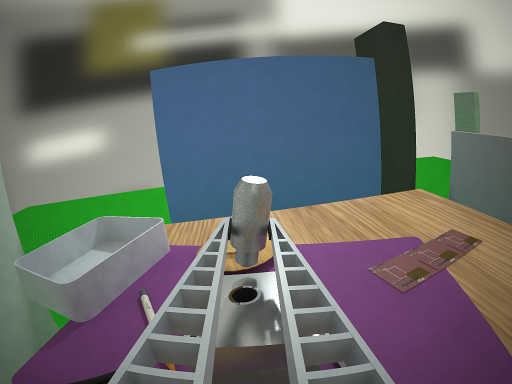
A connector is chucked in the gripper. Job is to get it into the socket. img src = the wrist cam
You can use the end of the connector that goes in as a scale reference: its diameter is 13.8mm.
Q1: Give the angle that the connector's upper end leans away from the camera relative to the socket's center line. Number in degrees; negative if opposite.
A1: -7
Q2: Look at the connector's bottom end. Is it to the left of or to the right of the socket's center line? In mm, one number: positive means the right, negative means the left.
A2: 3.4
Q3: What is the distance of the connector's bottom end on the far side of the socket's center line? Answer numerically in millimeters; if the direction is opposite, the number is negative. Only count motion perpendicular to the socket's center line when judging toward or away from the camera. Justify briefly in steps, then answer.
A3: Lower end at (246, 262), socket at (244, 294)
Gap along the axis ≈ 7.7 mm
Pushed straight in, it lands at (247, 273)
Its miss has a component of 20.9 px further from the camera
Scale that way ≈ 0.93 px/mm
Offset = 20.9 / 0.93 = 22.5 mm
Final answer: 22.5
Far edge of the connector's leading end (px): (245, 258)
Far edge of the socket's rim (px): (243, 287)
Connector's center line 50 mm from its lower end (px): (253, 184)
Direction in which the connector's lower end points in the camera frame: [-0.10, 0.94, 0.33]
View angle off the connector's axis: 55°
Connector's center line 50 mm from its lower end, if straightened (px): (236, 182)
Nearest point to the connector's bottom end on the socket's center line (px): (243, 283)
